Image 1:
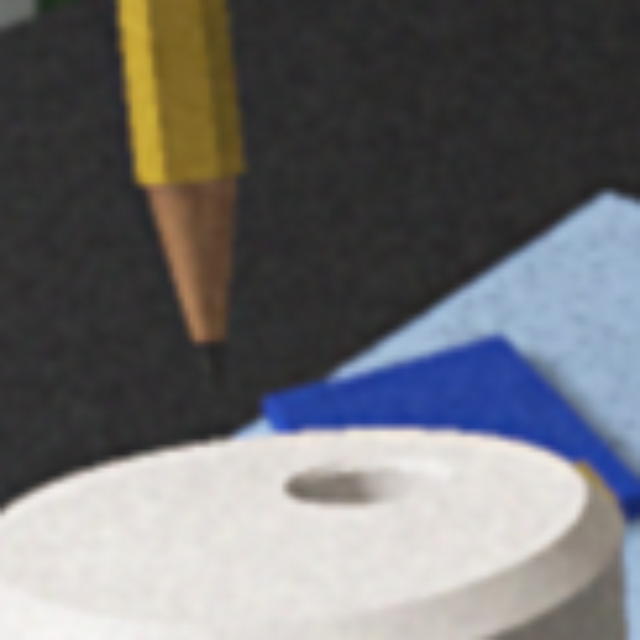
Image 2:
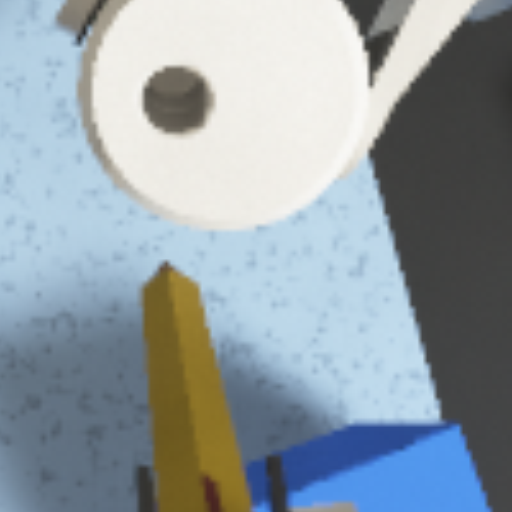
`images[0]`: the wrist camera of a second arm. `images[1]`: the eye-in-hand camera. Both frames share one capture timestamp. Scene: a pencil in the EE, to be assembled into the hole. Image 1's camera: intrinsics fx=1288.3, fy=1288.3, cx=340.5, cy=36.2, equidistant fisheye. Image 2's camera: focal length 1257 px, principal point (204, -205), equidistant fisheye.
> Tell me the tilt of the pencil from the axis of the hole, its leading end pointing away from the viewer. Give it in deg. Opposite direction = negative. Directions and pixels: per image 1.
2

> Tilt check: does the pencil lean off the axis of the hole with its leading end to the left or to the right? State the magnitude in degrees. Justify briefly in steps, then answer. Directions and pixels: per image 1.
Leading end at (216, 389)
20 mm back along its center line: (186, 134)
If it were straight, that would be at (190, 133)
The difference has a component of 3.5 px to the left
At about 13.06 px/mm, that's 3.5 / 13.06 = 0.3 mm
Its tail end leans asin(0.3 / 20) = 1° that way, so its leading end points to the right
Answer: 1° right

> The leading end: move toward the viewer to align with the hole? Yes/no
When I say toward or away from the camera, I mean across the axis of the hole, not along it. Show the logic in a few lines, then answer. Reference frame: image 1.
Leading end at (216, 389), hole at (366, 479)
Gap along the axis ≈ 2.6 mm
Pushed straight in, it lands at (220, 421)
Its miss has a component of 72.3 px away from the viewer
Scale that way ≈ 3.6 px/mm
Offset = 72.3 / 3.6 = 20.1 mm
Answer: Yes

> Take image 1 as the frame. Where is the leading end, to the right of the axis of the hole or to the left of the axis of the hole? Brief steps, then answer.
Leading end at (216, 389), hole at (366, 479)
Gap along the axis ≈ 2.6 mm
Pushed straight in, it lands at (220, 421)
Its miss has a component of 137.5 px to the left
Scale that way ≈ 14.25 px/mm
Offset = 137.5 / 14.25 = 9.6 mm
Answer: Left

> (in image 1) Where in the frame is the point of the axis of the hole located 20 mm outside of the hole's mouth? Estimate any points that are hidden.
(335, 165)

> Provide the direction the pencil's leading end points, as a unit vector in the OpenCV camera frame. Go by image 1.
[0.11, 0.99, -0.01]

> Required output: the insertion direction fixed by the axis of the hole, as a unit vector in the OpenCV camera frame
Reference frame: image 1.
[0.09, 0.99, -0.05]

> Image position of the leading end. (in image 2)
(165, 263)

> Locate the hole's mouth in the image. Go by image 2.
(175, 100)

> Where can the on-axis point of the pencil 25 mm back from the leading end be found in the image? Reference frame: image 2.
(173, 320)

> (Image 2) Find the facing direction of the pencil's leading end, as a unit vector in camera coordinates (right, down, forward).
[-0.07, 0.10, 0.99]

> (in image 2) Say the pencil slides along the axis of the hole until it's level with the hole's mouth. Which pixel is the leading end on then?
(164, 258)

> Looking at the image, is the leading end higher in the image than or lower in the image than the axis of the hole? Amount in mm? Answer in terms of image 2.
22.3 mm lower

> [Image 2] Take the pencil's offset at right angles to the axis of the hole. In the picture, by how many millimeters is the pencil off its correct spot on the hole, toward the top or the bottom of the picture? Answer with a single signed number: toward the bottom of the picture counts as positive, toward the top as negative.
+22.3 mm

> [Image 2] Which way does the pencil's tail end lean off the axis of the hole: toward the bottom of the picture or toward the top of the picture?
Up
